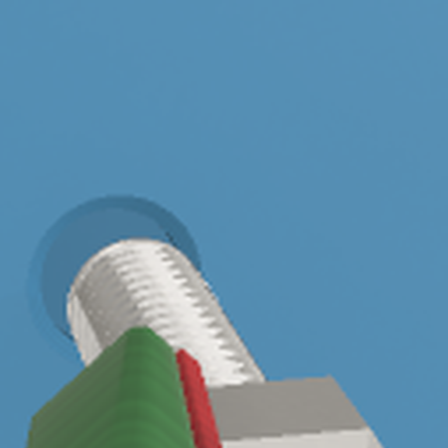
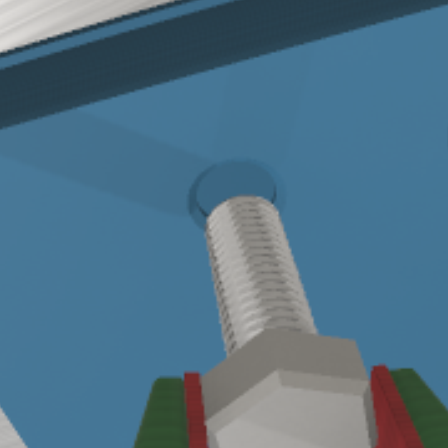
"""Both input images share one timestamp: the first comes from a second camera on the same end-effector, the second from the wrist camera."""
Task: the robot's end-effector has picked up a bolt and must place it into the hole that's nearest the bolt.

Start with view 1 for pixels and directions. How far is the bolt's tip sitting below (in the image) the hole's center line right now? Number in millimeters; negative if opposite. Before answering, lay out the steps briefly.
Tip at (136, 301), hole at (115, 283)
Gap along the axis ≈ 6.3 mm
Pushed straight in, it lands at (117, 279)
Its miss has a component of 3.9 px toward the top of the picture
Scale that way ≈ 11.0 px/mm
Offset = 3.9 / 11.0 = 0.4 mm
Answer: -0.4
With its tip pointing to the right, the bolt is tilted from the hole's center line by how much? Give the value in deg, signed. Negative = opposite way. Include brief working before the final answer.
Tip at (136, 301)
10 mm back along its center line: (159, 349)
If it were straight, that would be at (169, 341)
The difference has a component of 9.4 px to the left
At about 12.41 px/mm, that's 9.4 / 12.41 = 0.8 mm
Its back end leans asin(0.8 / 10) = 5° that way, so its tip points to the right
Answer: 5
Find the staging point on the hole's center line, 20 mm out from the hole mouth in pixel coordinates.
(180, 362)
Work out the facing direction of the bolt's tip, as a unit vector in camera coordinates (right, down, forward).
[-0.08, -0.17, 0.98]
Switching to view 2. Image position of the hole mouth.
(237, 199)
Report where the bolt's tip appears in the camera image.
(242, 226)
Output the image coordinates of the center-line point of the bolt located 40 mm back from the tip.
(288, 412)
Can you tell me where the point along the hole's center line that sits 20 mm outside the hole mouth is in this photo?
(253, 284)
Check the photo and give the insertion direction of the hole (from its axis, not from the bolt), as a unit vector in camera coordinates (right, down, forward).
[-0.01, -0.52, 0.85]
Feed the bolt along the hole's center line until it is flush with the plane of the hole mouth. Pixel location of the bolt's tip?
(237, 201)
